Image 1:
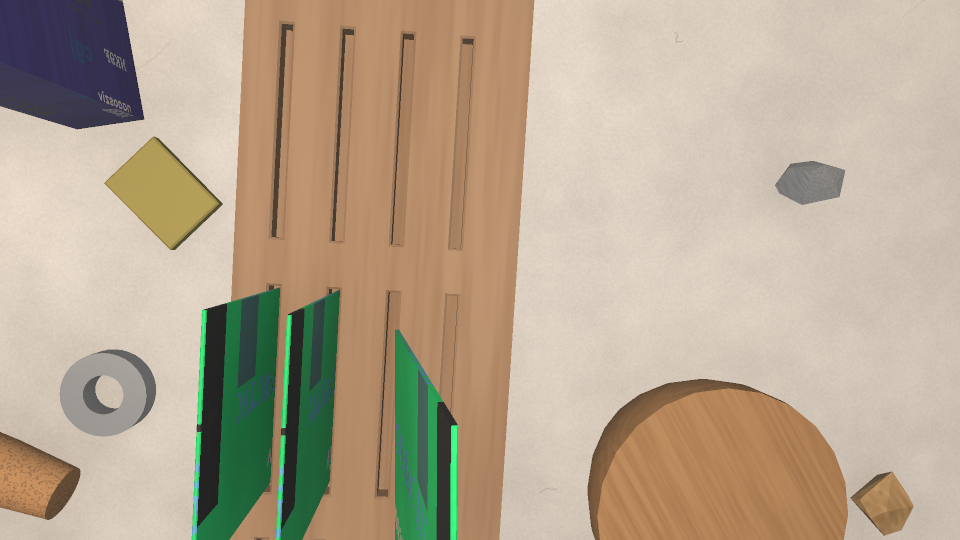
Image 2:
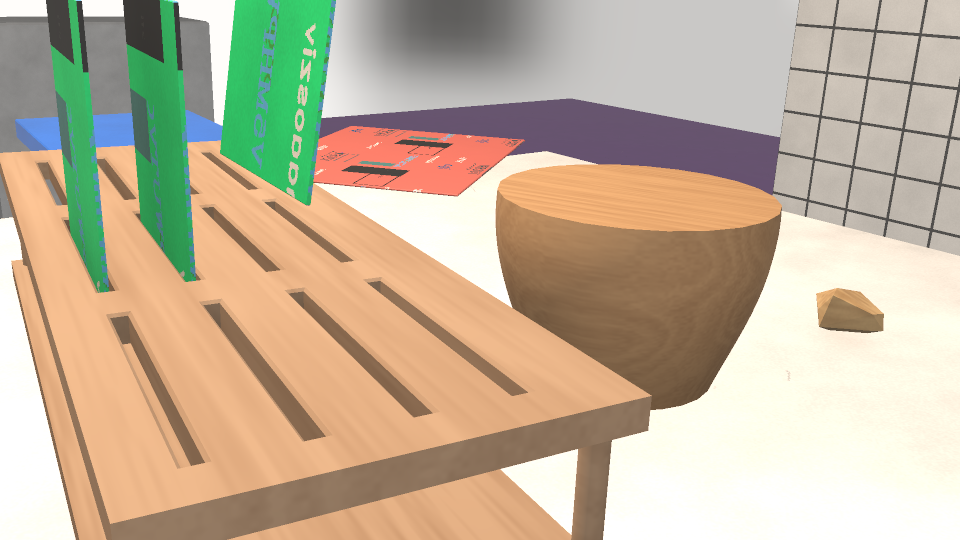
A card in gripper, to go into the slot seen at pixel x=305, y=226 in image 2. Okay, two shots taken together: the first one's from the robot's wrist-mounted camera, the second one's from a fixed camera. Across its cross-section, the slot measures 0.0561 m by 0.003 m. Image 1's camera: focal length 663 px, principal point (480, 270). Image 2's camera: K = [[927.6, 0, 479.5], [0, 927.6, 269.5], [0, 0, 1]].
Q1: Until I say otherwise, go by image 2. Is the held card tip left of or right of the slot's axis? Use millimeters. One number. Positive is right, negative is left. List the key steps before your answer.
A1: Tip at (260, 177), slot at (305, 226)
Gap along the axis ≈ 14.2 mm
Pushed straight in, it lands at (262, 240)
Its miss has a component of 42.7 px left
Scale that way ≈ 4.48 px/mm
Offset = 42.7 / 4.48 = 9.5 mm
So: -9.5
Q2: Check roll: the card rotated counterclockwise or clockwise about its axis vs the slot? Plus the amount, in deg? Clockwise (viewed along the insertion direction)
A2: counterclockwise, 3°
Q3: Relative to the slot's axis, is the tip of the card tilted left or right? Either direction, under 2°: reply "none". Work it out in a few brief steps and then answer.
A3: Tip at (260, 177)
30 mm back along its center line: (276, 36)
If it were straight, that would be at (254, 35)
The difference has a component of 21.1 px right
At about 4.93 px/mm, that's 21.1 / 4.93 = 4.3 mm
Its rear end leans asin(4.3 / 30) = 8° that way, so its tip points left
So: left
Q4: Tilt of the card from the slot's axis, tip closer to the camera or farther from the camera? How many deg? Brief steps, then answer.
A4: If it were straight, the card would be seen about 77° from end-on
It's seen about 80° from end-on
Its rear end leans 80 - 77 = 3° farther from the camera, so its tip points closer to the camera
So: closer, 3°
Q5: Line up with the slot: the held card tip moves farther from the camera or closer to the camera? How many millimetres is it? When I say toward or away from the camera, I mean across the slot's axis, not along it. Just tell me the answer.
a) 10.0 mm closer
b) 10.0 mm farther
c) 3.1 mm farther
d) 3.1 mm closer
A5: b
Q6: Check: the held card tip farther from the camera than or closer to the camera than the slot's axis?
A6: closer
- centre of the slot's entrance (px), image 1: (446, 398)
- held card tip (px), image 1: (396, 436)
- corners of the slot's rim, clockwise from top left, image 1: (447, 295), (458, 296), (445, 499), (434, 499)
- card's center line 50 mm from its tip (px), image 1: (419, 520)
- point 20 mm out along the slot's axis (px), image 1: (446, 418)
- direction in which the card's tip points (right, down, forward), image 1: [-0.20, -0.05, 0.98]
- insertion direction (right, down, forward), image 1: [-0.05, -0.05, 1.00]
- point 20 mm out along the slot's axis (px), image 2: (303, 142)
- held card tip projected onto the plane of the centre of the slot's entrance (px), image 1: (400, 420)
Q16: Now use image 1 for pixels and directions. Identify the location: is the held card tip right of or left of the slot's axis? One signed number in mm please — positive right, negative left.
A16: -12.5
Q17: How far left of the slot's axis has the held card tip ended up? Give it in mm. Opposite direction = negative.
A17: 12.5
